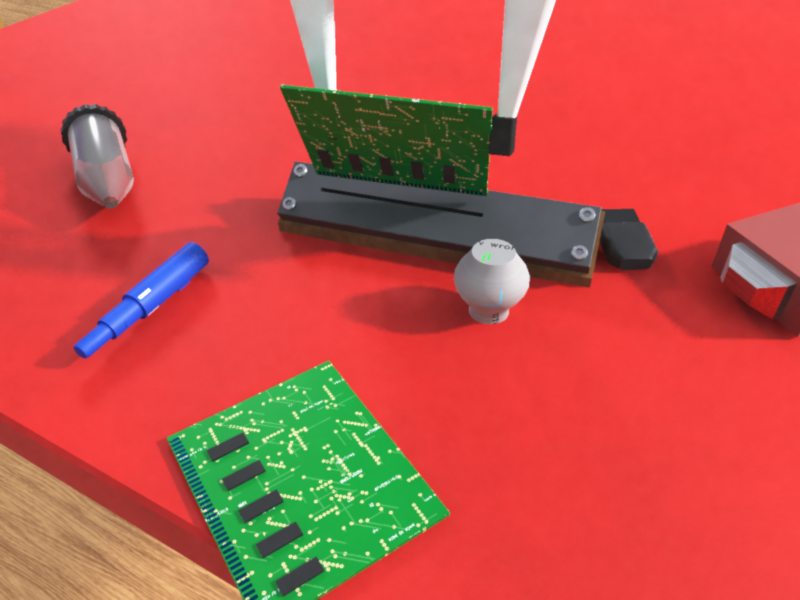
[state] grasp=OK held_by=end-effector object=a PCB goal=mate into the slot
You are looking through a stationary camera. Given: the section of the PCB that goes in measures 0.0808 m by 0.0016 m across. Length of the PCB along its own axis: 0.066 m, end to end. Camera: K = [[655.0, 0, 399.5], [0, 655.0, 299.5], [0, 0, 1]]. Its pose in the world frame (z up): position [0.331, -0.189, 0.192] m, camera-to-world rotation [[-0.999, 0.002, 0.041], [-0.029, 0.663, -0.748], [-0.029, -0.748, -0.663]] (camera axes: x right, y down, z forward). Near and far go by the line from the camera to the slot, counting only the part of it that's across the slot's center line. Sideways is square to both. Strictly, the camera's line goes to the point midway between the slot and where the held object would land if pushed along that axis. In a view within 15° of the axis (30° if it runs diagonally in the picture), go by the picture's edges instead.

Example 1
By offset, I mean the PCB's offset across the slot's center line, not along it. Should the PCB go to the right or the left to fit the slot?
It should go to the left.
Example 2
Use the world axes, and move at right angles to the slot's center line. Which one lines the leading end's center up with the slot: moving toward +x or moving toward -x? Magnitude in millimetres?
+x, 2 mm
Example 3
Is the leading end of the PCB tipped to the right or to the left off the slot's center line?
Left
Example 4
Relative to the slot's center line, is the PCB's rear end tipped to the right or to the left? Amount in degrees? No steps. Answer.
Right, 5°
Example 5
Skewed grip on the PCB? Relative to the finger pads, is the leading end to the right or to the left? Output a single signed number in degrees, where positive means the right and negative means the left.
-9
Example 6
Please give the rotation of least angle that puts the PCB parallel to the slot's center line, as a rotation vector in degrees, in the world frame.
[-1, 5, -3]
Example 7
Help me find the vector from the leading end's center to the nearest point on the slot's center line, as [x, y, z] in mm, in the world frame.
[2.0, 4.6, -3.1]
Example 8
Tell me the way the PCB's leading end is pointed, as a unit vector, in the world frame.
[-0.06, -0.50, -0.87]
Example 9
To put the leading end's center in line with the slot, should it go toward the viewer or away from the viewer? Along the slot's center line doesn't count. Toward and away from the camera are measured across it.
Toward
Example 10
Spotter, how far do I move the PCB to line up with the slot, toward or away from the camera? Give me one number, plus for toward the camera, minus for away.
+4 mm
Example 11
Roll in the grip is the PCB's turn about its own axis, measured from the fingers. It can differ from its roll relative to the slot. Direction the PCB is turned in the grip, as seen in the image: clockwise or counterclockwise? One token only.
counterclockwise
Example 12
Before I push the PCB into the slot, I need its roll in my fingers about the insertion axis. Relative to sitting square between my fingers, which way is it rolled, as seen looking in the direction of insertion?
Counterclockwise
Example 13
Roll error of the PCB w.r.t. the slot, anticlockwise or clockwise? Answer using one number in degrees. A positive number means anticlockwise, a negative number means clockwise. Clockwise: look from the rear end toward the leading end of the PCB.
4
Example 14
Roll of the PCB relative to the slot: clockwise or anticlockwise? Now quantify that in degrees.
Anticlockwise, 4°
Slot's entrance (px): (399, 201)
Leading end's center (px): (400, 184)
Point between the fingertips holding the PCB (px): (412, 144)
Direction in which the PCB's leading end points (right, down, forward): [0.10, 0.32, 0.94]
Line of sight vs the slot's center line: 29°
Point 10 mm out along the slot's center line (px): (394, 192)
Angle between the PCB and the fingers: 45°
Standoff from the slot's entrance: 7 mm
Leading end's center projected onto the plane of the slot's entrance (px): (403, 190)
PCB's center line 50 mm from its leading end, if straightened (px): (376, 124)
